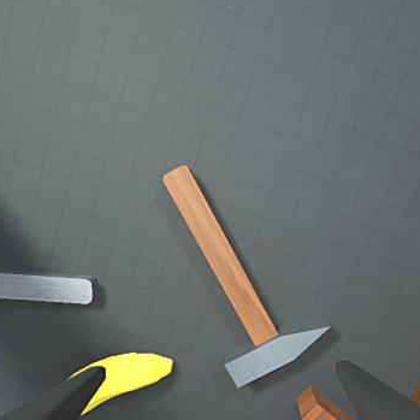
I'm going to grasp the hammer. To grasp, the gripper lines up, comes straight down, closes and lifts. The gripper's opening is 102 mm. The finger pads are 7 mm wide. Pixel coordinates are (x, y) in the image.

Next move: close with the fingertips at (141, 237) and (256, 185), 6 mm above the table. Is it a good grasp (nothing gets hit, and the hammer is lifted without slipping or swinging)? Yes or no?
No
